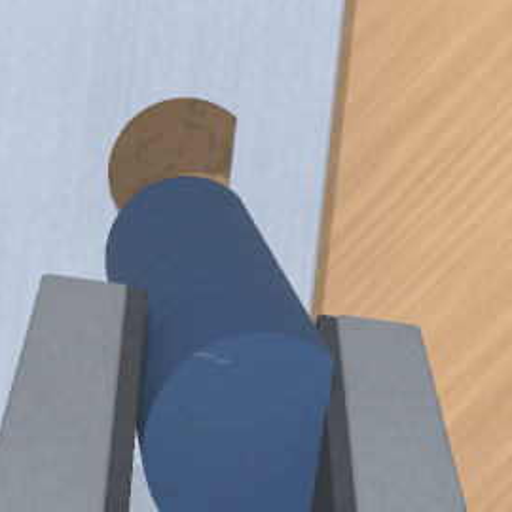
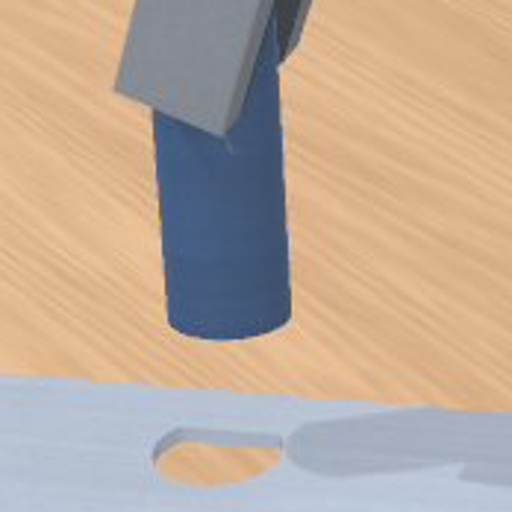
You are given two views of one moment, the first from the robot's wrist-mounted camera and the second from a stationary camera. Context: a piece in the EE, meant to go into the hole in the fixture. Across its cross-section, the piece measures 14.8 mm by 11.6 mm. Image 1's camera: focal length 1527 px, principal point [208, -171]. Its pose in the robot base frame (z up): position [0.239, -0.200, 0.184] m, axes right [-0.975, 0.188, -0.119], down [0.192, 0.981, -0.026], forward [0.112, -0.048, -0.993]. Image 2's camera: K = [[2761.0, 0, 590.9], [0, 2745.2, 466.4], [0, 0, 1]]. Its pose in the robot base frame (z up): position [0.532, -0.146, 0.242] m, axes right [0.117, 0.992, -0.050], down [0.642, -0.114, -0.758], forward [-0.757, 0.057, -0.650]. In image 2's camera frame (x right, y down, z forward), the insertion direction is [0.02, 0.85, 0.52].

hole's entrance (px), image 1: [184, 174]
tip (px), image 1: [184, 255]
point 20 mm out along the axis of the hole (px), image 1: [190, 221]
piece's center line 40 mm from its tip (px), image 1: [249, 424]
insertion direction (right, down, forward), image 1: [-0.04, 0.01, 1.00]
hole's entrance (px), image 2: [217, 450]
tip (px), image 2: [229, 315]
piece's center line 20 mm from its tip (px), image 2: [219, 158]
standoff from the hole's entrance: 0.019 m
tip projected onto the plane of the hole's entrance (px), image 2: [243, 453]
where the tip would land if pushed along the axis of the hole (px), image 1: [179, 205]
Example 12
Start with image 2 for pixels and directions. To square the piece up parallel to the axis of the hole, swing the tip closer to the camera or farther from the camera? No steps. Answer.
farther
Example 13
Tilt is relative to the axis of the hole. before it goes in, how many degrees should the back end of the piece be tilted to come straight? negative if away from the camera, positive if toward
+4°
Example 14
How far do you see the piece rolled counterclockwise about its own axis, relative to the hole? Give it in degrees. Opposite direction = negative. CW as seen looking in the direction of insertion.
-2
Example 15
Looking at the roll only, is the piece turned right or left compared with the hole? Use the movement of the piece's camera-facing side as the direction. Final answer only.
left
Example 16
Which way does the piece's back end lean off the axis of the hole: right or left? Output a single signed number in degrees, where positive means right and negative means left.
2
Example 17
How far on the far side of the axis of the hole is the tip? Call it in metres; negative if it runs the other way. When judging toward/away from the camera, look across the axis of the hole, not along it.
-0.001
